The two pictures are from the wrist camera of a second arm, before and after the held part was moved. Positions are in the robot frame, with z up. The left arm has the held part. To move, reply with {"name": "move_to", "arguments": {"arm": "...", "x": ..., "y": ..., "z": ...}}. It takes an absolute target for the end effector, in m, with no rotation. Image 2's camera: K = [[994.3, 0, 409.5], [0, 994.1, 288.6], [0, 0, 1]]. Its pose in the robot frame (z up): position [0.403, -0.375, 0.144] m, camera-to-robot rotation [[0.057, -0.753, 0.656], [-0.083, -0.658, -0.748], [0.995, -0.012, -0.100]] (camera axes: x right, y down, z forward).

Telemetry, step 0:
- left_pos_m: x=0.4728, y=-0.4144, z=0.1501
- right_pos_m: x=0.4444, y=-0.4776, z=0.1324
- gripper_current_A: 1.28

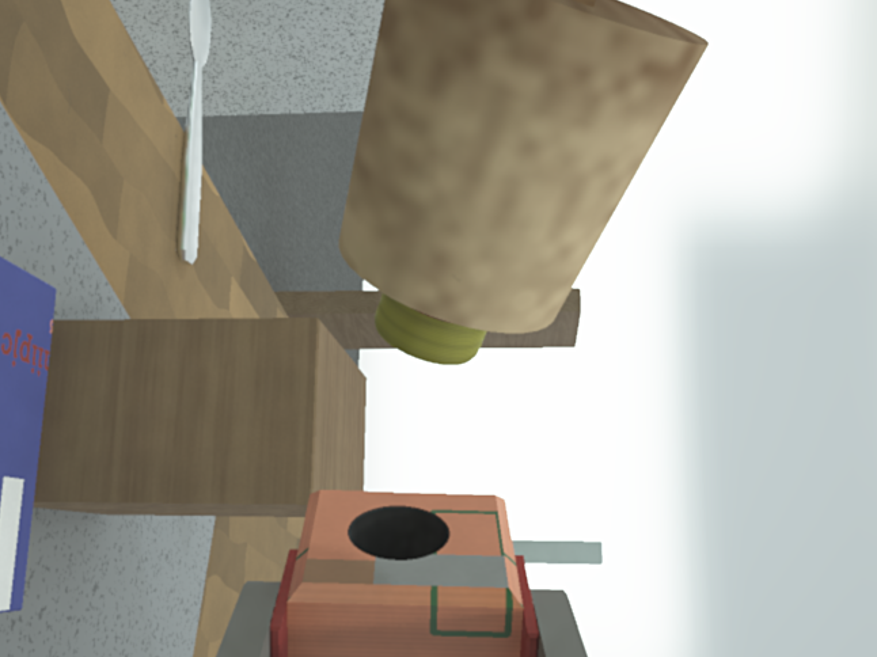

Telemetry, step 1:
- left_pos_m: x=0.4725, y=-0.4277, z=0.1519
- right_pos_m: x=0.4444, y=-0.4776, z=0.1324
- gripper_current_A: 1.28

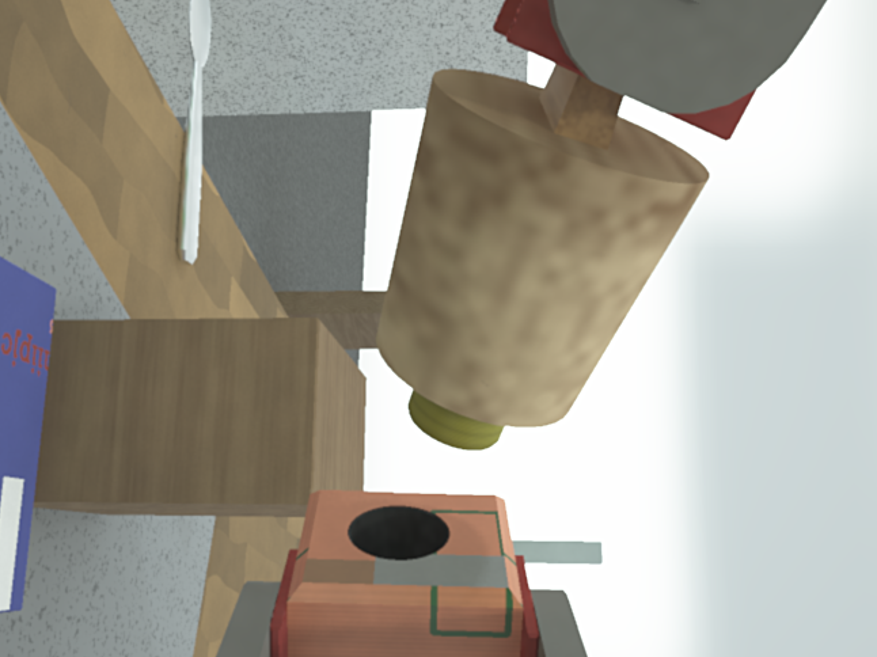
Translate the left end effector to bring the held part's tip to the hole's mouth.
{"name": "move_to", "arguments": {"arm": "left", "x": 0.4655, "y": -0.4372, "z": 0.1461}}

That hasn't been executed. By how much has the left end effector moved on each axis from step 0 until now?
x=-0.0003, y=-0.0133, z=0.0018

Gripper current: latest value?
1.28 A

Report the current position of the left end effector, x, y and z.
x=0.4725, y=-0.4277, z=0.1519
